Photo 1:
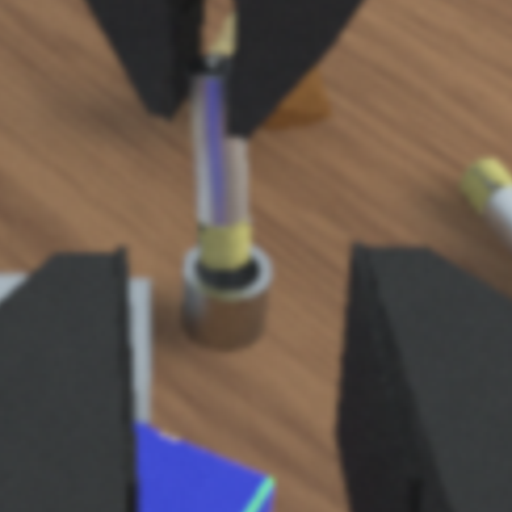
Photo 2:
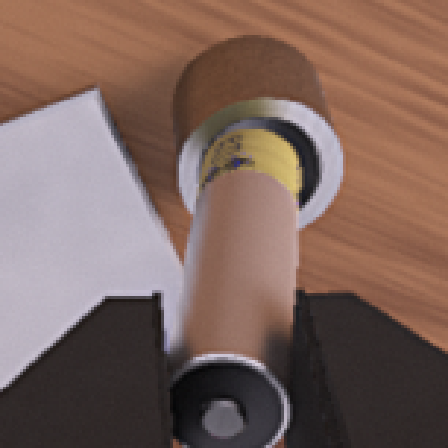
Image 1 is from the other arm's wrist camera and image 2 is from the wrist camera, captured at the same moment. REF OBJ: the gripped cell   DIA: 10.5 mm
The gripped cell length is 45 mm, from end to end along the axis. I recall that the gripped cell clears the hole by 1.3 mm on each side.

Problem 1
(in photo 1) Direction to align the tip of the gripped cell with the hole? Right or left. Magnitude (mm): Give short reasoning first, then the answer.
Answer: Tip at (224, 255), hole at (227, 269)
Gap along the axis ≈ 2.0 mm
Pushed straight in, it lands at (224, 263)
Its miss has a component of 4.0 px left
Scale that way ≈ 4.88 px/mm
Offset = 4.0 / 4.88 = 0.8 mm
=> Right, 0.8 mm
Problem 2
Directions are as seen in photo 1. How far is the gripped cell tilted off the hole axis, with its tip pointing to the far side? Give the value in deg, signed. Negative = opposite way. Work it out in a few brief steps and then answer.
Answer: If it were straight, the gripped cell would be seen about 48° from end-on
It's seen about 56° from end-on
Its tail end leans 56 - 48 = 8° to the far side, so its tip points to the near side
=> -8
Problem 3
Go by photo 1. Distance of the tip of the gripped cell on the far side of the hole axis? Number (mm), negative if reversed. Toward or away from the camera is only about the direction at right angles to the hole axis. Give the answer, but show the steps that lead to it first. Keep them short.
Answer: Photo 1: tip at (224, 255), hole at (227, 269)
Photo 2: tip at (250, 171), hole at (260, 172)
Let g be the gap along the axis, d the offset away from photo 1's camera, and s the offset to the right in photo 1
s ≈ -0.8 mm
In photo 1 it looks 2.6 mm out along the axis: 0.73 g + 0.68 d = 2.6
In photo 2 it looks -0.3 mm out along the axis: 0.53 g - 0.85 d - 0.07 s = -0.3
Solving: g = 2.0 mm, d = 1.7 mm
=> 1.7
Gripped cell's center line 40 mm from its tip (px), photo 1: (215, 83)
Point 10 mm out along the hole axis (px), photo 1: (230, 232)
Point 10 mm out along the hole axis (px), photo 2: (269, 222)
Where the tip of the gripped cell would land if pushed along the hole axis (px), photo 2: (249, 162)
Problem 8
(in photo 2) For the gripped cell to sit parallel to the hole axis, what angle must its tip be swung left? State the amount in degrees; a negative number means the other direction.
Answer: 7
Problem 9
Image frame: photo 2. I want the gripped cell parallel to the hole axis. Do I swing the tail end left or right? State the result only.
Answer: Right
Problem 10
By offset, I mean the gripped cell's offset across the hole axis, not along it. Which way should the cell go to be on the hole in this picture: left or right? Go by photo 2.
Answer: right
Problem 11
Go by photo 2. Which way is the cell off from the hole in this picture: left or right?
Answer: left
